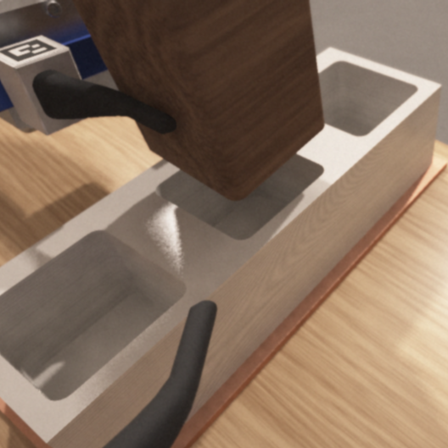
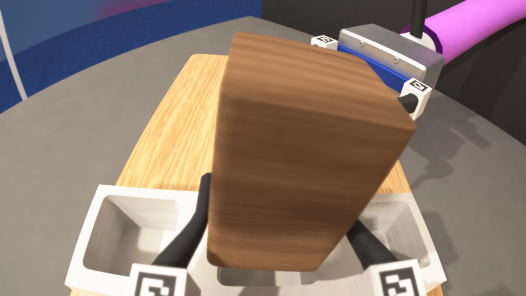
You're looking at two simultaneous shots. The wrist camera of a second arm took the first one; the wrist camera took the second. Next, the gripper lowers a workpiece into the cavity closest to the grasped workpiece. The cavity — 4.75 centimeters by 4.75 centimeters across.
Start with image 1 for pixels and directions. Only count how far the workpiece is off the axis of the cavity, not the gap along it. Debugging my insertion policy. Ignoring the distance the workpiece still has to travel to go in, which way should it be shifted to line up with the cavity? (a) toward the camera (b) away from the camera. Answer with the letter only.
a

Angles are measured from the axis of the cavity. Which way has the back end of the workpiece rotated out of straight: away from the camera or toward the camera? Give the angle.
Toward the camera, 5°

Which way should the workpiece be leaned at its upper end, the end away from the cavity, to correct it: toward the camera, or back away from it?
Back away from it

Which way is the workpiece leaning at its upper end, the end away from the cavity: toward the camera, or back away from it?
Toward the camera

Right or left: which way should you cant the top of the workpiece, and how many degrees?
Right, 3 degrees

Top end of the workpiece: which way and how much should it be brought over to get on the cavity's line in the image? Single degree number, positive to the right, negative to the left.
3°

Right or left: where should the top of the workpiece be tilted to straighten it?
right

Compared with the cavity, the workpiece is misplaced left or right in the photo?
Right

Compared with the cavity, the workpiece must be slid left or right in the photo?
Left

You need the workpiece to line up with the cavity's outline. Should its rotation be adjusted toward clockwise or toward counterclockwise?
It should be adjusted toward counterclockwise.

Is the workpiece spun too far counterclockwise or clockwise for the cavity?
Clockwise
